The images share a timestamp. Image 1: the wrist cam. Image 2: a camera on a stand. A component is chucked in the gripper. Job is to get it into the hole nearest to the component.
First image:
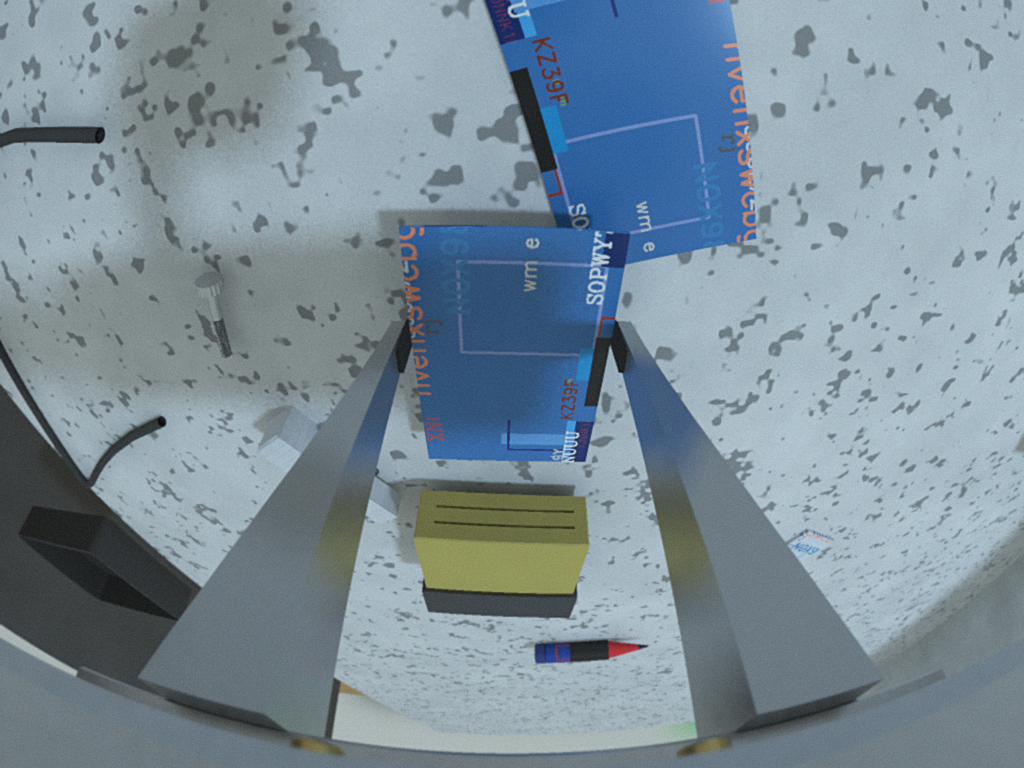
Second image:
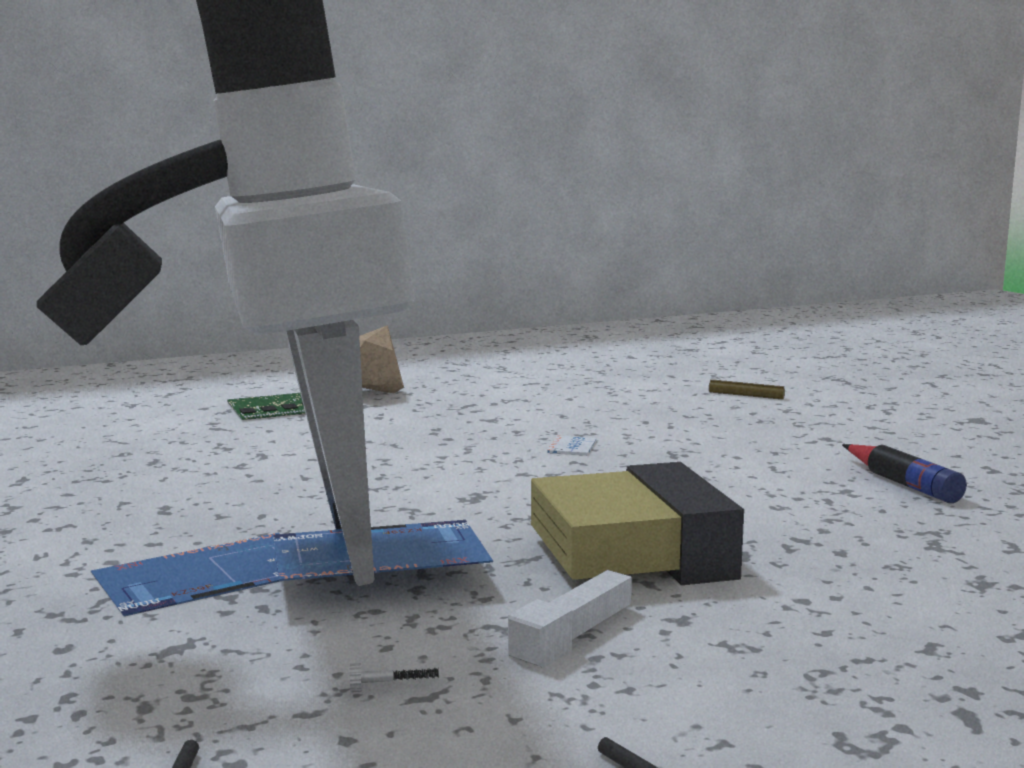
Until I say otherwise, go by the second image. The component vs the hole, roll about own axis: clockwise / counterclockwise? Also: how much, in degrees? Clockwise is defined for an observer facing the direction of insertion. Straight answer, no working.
Counterclockwise, 1.3 degrees
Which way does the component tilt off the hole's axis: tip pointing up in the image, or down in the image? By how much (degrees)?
Down, 0.3 degrees
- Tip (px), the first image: (507, 460)
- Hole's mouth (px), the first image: (505, 509)
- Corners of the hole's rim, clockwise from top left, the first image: (439, 504), (571, 510), (571, 512), (438, 507)
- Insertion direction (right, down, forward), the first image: [-0.03, 0.73, 0.68]
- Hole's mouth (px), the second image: (549, 533)
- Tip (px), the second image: (479, 539)
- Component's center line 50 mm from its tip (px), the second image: (363, 549)
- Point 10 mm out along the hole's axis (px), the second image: (527, 535)
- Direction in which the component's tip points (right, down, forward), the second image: [0.97, -0.05, 0.24]
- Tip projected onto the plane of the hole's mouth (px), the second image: (549, 533)
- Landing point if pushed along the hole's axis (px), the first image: (505, 509)
